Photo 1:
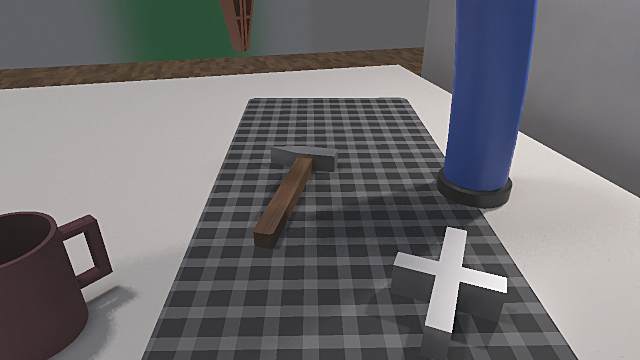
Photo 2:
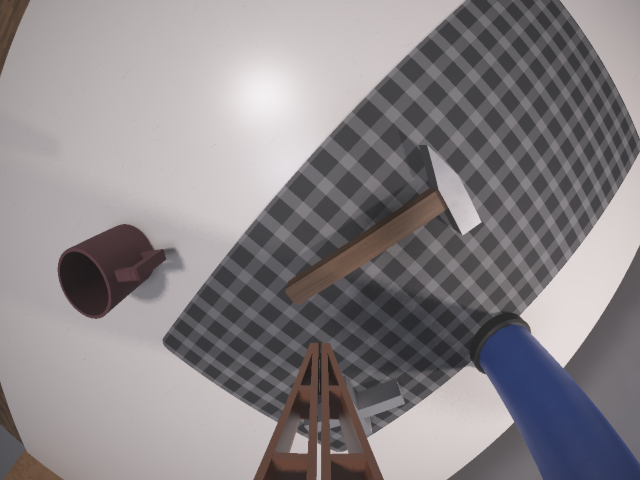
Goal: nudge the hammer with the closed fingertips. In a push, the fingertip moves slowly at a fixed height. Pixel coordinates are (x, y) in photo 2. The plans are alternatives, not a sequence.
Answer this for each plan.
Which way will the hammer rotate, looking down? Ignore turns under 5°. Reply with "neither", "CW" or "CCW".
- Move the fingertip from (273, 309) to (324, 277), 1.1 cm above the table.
neither
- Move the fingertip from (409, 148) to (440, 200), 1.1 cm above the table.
neither
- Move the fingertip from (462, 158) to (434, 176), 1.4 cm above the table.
CCW
